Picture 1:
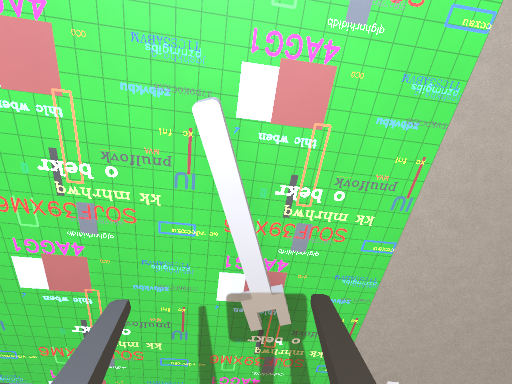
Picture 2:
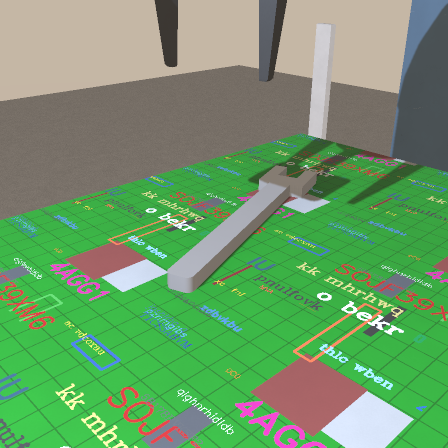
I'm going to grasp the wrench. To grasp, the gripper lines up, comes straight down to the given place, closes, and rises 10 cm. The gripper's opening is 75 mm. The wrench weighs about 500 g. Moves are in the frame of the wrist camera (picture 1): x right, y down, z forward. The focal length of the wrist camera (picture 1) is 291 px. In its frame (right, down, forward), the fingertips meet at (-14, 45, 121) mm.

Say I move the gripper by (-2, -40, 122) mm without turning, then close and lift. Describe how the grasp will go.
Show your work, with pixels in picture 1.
Open fingertips: (190, 198) and (280, 197)
Their height above the table: 7 mm
Way in: clear.
The fingers overlap it by 5 mm from their tips.
Width at the pads: 21 mm
Once gripped, the pads press on it about 10° from head-on.
Weight: about 500 g
Center of mass: (247, 244), 50 mm horizontally from the middle of where it's gripped
That's more twist than the pads can resist.
Answer: It swings in the fingers, since they grip too far from its center of mass.

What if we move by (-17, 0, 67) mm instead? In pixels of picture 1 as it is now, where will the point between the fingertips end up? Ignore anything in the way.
(208, 262)

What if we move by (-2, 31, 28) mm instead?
(224, 340)
